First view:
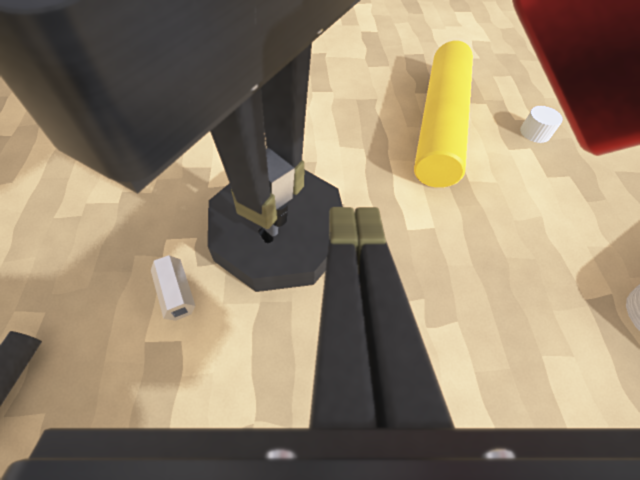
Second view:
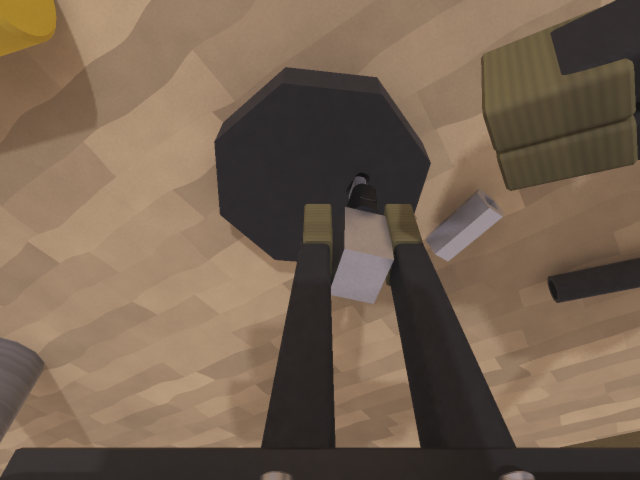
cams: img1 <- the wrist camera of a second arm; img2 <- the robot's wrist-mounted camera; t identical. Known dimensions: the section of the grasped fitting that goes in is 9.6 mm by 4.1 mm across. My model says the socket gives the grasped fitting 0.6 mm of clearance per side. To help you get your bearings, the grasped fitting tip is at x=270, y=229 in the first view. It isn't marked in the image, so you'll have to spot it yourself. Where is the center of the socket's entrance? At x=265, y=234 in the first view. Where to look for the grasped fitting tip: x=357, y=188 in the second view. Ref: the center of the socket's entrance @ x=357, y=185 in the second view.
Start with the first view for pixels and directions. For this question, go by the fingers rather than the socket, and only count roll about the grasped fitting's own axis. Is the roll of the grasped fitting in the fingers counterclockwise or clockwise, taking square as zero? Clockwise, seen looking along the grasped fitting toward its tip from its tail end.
Clockwise
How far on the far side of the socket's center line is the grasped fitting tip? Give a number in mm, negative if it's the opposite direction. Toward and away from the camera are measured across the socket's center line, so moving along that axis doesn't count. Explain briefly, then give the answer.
The first view: tip at x=270, y=229, socket at x=265, y=234
The second view: tip at x=357, y=188, socket at x=357, y=185
Let g be the gap along the axis, d the offset away from the first view's camera, and s the offset to the right in the first view
s ≈ 2.5 mm
In the first view it looks 2.4 mm out along the axis: 0.57 g + 0.82 d - 0.01 s = 2.4
In the second view it looks -0.4 mm across the axis (right is positive): -0.84 d - 0.54 s = -0.4
Solving: g = 5.9 mm, d = -1.1 mm
Answer: -1.1
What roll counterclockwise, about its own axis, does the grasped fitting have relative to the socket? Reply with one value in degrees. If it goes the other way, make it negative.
15
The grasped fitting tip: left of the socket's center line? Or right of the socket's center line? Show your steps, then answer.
Tip at x=270, y=229, socket at x=265, y=234
Gap along the axis ≈ 5.8 mm
Pushed straight in, it lands at x=270, y=236
Its miss has a component of 4.7 px right
Scale that way ≈ 1.9 px/mm
Offset = 4.7 / 1.9 = 2.5 mm
Answer: Right
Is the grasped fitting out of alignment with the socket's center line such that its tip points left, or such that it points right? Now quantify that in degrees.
5° left
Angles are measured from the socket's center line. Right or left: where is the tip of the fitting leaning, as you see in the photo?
left
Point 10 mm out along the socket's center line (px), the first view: x=264, y=223
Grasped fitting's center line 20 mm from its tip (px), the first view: x=270, y=204
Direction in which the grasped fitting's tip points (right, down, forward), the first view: [-0.11, 0.56, 0.82]
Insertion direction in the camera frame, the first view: [-0.04, 0.55, 0.83]
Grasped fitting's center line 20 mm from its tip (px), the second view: x=358, y=220
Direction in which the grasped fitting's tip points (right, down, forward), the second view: [0.06, -0.60, 0.80]
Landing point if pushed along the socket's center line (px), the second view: x=356, y=179
